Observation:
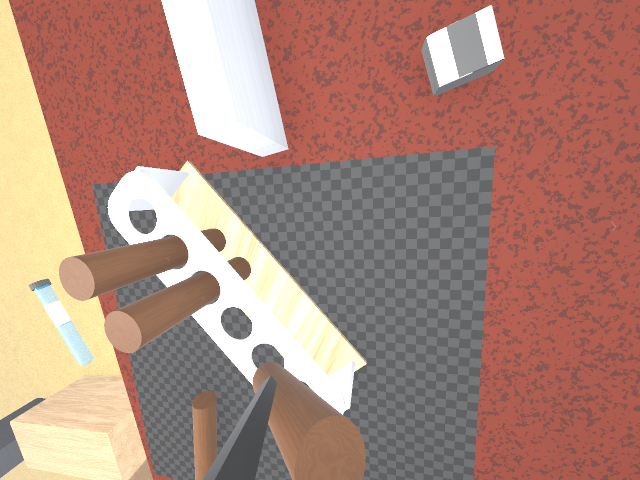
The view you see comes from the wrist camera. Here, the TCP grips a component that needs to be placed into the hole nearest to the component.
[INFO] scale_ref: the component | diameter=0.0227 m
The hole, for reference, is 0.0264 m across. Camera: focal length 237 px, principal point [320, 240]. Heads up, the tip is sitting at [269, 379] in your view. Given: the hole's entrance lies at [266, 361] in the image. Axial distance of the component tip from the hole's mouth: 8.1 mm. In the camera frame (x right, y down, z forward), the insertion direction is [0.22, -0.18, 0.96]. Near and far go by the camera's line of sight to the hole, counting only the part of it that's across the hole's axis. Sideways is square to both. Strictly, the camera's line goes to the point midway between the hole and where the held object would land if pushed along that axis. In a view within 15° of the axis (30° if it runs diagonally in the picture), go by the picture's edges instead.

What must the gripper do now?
Tilt the component's back end 14° left and 42° to the far side, pivoting on its tip. Shift the component 8.4 mm left and 3.8 mm to the near side. Then push it straight in.
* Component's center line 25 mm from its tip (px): [276, 389]
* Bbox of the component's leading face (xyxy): [252, 361, 285, 399]
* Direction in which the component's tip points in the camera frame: [-0.36, 0.30, 0.88]
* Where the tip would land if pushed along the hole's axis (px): [274, 371]
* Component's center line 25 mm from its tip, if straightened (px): [251, 411]
